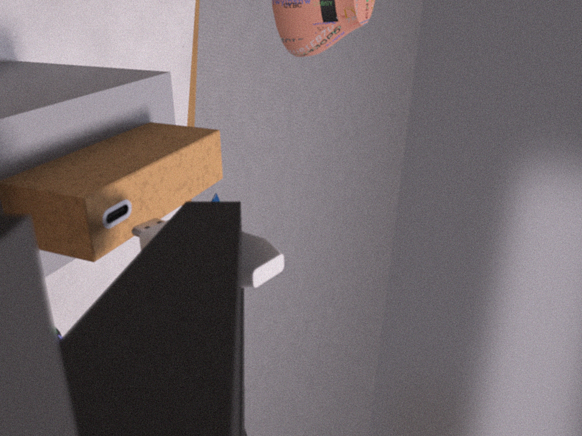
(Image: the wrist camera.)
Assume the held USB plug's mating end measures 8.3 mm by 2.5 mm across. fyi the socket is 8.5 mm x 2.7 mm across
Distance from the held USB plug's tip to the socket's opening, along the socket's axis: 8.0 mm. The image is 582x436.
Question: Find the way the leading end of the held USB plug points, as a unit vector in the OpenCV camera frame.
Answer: [-0.80, -0.23, 0.55]
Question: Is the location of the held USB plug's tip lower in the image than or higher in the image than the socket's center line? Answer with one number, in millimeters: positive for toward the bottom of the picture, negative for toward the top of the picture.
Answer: 1.8
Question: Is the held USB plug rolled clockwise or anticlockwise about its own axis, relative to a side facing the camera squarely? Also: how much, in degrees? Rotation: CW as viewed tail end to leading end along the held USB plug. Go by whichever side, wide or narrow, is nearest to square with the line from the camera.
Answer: anticlockwise, 35°
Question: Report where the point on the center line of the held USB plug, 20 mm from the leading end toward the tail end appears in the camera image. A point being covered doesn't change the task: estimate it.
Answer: (203, 247)
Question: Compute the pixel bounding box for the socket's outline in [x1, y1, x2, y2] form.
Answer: [105, 204, 128, 223]
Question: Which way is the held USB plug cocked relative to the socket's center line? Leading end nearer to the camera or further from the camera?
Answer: further
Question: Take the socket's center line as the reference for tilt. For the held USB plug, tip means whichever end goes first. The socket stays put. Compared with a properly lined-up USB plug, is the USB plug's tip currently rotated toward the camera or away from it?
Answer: The tip is rotated 13° away from the camera.
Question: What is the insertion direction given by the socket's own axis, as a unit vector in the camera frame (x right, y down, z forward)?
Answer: [-0.92, -0.16, 0.36]
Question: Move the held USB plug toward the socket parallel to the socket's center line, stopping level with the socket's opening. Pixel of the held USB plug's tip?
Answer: (118, 221)
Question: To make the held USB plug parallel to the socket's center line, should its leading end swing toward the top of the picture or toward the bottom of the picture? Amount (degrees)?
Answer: down, 6°
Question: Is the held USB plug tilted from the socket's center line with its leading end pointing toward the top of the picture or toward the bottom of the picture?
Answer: up
